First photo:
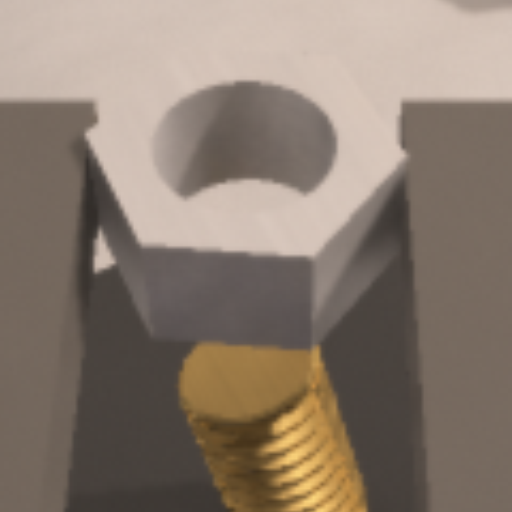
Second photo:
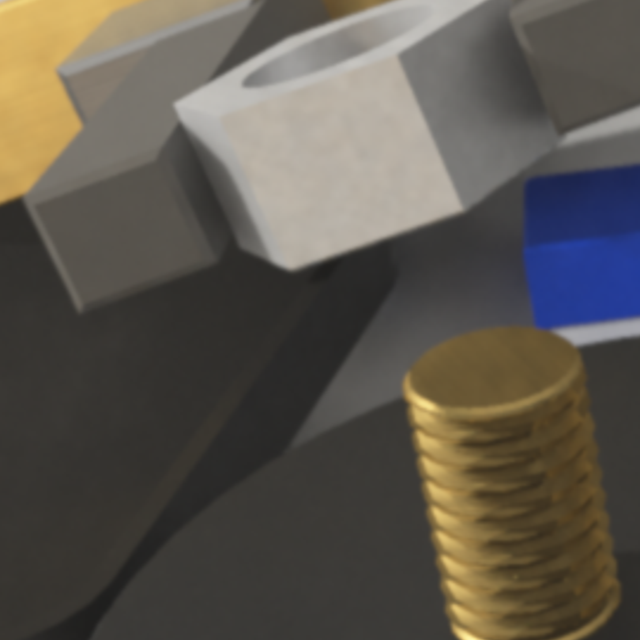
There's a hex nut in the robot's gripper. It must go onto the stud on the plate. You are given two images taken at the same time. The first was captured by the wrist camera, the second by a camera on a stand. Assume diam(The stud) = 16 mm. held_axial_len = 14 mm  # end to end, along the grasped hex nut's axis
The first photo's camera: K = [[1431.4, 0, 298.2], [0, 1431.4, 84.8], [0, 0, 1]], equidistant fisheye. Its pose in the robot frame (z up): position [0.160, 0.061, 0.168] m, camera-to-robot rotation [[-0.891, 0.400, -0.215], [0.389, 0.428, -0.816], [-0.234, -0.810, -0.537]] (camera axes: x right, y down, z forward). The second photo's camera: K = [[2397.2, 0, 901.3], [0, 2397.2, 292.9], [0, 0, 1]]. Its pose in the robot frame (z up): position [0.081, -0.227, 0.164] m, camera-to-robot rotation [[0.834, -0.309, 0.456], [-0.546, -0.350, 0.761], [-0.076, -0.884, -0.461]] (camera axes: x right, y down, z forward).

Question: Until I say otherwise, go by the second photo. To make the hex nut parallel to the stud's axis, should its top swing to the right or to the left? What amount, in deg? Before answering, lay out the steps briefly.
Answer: Bottom at (404,194)
10 mm back along its center line: (356,85)
If it were straight, that would be at (383,84)
The difference has a component of 27.1 px to the left
At about 12.41 px/mm, that's 27.1 / 12.41 = 2.2 mm
Its top leans asin(2.2 / 10) = 13° that way, so its bottom points to the right
So: 13 degrees right

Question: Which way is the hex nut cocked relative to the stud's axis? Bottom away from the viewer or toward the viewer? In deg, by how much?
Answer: 10 degrees toward
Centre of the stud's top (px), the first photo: (246,367)
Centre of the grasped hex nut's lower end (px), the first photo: (247,242)
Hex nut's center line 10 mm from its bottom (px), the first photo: (245,171)
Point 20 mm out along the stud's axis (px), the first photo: (193,224)
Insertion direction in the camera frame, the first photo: [0.23, 0.81, 0.54]
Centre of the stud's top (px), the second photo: (492,366)
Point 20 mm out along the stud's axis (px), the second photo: (455,157)
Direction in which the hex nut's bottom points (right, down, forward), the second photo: [0.33, 0.89, 0.33]
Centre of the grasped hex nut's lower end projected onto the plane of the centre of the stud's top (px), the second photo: (438,371)
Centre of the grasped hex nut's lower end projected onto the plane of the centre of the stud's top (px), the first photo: (289,363)

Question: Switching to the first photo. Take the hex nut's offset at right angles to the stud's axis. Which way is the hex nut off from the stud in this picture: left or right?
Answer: right

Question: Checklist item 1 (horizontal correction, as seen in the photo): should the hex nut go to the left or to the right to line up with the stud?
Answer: Left
